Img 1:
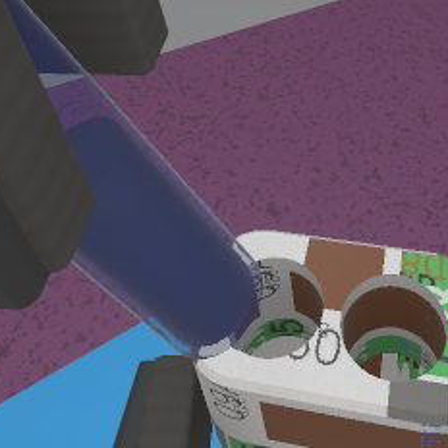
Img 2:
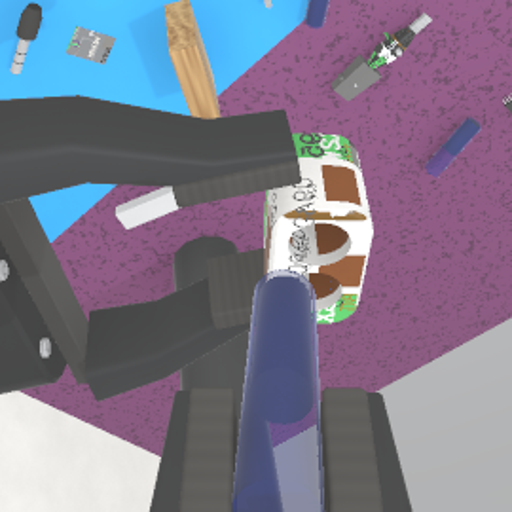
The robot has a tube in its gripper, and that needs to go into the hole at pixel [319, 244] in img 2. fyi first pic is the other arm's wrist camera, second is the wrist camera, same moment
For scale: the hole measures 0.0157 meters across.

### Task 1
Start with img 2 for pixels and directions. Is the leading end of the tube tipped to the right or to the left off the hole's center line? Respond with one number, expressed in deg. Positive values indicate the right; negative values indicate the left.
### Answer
+2
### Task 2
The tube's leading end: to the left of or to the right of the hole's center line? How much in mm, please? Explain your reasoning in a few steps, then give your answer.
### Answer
Leading end at (284, 294), hole at (319, 244)
Gap along the axis ≈ 16.9 mm
Pushed straight in, it lands at (281, 235)
Its miss has a component of 37.6 px to the left
Scale that way ≈ 4.06 px/mm
Offset = 37.6 / 4.06 = 9.3 mm
So: 9.3 mm left
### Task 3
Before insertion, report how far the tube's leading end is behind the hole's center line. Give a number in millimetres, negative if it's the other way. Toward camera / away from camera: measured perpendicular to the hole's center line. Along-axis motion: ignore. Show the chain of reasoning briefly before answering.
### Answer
Img 2: leading end at (284, 294), hole at (319, 244)
Img 1: leading end at (217, 304), hole at (272, 305)
Let g be the gap along the axis, d the offset away from img 2's camera, and s the offset to the right in img 2
s ≈ -9.3 mm
In img 2 it looks 9.8 mm out along the axis: 0.77 g + 0.64 d + 0.02 s = 9.8
In img 1 it looks -6.7 mm across the axis (right is positive): 0.97 d + 0.25 s = -6.7
Solving: g = 16.7 mm, d = -4.5 mm
So: -4.5
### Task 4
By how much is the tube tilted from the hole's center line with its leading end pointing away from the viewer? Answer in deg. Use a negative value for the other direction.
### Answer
+20
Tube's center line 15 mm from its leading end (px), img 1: (155, 243)
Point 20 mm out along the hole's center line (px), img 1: (258, 225)
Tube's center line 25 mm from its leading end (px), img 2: (282, 372)
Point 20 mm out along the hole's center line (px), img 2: (328, 316)
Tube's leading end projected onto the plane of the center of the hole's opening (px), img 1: (234, 369)
